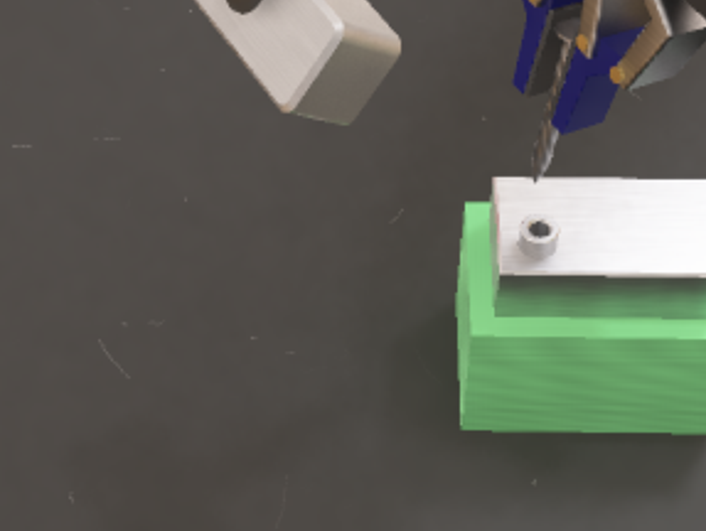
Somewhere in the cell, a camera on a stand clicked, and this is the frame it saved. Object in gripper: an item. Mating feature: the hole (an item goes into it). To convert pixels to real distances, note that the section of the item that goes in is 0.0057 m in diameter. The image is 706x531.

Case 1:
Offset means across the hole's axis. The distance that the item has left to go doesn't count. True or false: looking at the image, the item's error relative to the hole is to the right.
False

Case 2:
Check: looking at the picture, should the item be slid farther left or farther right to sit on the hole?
Farther right

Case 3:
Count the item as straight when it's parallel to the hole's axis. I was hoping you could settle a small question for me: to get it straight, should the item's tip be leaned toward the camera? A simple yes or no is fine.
No

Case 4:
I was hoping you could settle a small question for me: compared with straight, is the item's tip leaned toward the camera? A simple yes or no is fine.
Yes

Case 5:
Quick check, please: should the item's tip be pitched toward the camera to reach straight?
No

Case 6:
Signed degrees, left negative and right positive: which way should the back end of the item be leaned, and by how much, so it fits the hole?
-6°

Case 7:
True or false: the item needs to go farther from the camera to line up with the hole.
False

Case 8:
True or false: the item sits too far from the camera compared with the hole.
True
